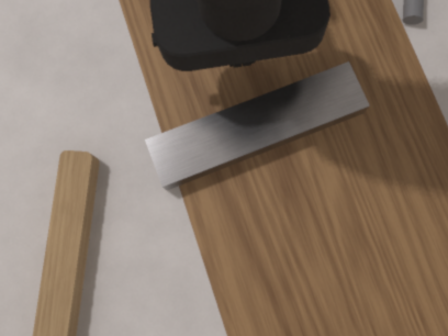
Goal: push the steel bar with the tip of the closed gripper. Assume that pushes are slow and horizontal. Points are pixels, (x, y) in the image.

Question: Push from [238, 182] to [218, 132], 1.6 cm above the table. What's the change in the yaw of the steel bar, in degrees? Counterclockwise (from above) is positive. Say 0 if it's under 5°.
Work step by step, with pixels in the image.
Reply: In the image, it goes mostly up.
The center of mass is at [257, 126].
The push's line passes left of the center of mass.
Pushing up, left of the center of mass, turns it clockwise.
Answer: -20
